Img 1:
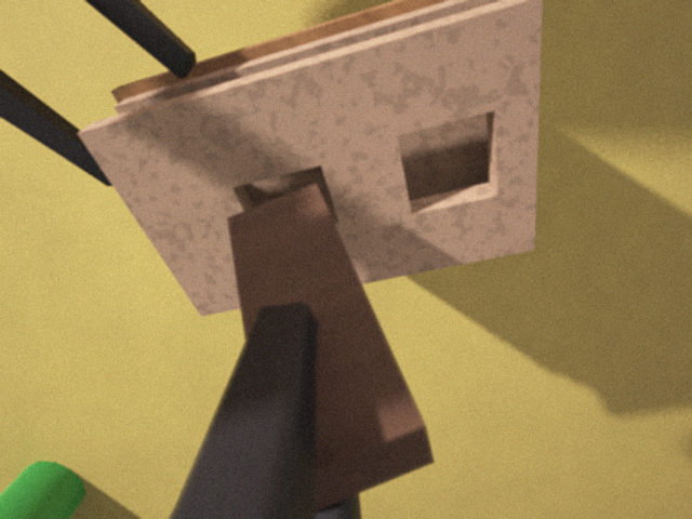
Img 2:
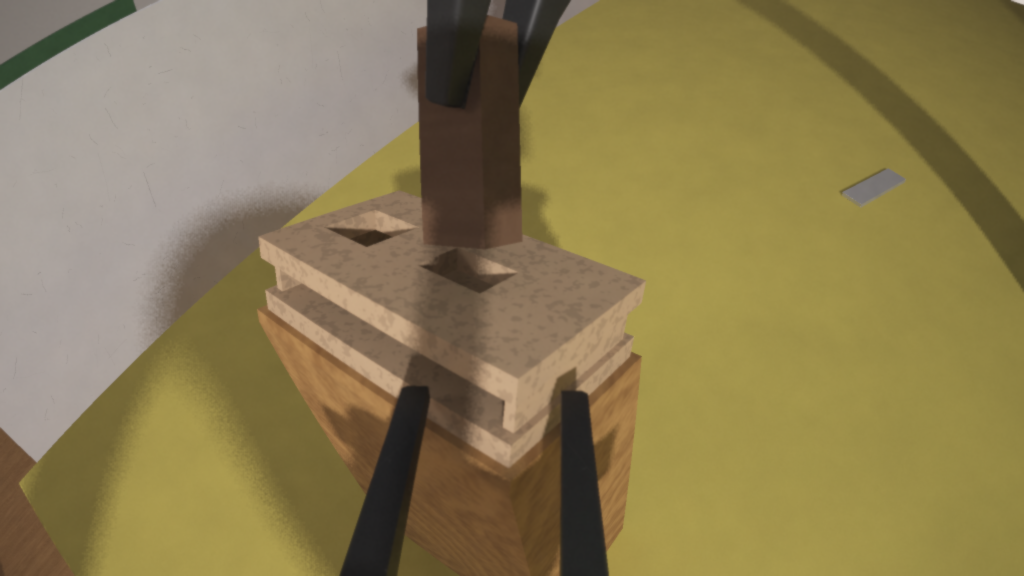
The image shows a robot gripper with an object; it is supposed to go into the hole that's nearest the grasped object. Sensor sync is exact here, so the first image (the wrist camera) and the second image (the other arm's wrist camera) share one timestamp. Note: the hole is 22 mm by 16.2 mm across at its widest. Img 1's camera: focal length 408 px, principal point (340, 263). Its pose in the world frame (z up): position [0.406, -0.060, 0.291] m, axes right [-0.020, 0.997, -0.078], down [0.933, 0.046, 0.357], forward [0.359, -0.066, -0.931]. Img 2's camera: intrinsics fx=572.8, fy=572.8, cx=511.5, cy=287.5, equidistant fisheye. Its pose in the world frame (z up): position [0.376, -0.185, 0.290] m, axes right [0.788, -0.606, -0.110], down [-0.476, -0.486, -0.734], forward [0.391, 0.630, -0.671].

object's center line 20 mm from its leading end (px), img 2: (470, 165)
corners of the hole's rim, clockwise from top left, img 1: (232, 187), (321, 165), (339, 223), (258, 241)
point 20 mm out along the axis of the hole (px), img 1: (277, 254)
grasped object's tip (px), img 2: (472, 242)
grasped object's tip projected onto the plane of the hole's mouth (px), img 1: (286, 209)
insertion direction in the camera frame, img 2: [-0.08, 0.88, 0.47]
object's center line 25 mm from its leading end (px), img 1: (307, 303)
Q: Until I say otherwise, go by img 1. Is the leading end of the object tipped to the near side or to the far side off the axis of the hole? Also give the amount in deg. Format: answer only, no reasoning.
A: 1.2 degrees to the near side
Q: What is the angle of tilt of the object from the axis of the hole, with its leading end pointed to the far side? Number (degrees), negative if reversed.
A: -1.2
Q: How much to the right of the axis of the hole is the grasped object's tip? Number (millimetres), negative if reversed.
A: -0.1
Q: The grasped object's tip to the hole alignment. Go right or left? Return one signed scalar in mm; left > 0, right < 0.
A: -0.1
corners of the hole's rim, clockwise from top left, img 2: (416, 264), (457, 247), (519, 272), (479, 293)
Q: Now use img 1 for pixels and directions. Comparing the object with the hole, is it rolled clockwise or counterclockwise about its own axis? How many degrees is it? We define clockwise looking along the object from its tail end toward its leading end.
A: 0.0 degrees
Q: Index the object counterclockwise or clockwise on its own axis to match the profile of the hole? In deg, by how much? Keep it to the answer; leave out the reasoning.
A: 0.0 degrees
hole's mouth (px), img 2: (467, 268)
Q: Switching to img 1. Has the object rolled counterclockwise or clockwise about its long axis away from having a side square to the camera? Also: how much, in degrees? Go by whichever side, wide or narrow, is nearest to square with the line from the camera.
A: 6.3 degrees counterclockwise
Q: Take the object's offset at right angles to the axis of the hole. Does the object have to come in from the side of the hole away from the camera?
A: Yes
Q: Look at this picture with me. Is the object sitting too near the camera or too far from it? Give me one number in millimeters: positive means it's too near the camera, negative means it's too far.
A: -0.9 mm
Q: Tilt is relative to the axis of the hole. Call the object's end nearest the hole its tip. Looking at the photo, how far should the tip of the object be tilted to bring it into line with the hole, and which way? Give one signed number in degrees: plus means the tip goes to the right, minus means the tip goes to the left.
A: 17.2°
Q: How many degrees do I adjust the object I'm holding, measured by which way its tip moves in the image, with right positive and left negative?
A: 17.2°
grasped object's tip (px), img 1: (283, 225)
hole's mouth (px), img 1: (287, 206)
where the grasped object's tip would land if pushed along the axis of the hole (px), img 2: (471, 268)
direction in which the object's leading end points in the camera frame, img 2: [0.02, 0.98, 0.21]
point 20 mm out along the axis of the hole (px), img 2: (471, 197)
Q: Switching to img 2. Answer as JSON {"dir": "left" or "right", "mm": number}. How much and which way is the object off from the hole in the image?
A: {"dir": "right", "mm": 0.9}
